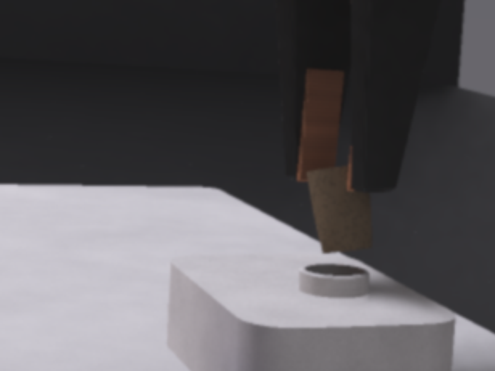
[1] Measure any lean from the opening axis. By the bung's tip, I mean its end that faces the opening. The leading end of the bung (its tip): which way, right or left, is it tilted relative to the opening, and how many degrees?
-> Right, 11°
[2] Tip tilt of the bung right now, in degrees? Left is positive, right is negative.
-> -11°
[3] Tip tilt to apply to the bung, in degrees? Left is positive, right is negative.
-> +11°
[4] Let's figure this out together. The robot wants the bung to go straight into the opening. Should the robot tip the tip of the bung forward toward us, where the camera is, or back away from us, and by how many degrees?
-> Back away from us, 10 degrees.
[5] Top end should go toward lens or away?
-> toward
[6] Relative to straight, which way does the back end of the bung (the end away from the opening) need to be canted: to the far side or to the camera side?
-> Camera side
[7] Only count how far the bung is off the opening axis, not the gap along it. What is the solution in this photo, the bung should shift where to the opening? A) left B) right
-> A
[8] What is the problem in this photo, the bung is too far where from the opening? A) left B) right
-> B
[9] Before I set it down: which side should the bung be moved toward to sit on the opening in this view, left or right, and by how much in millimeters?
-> Left, 3.2 millimeters
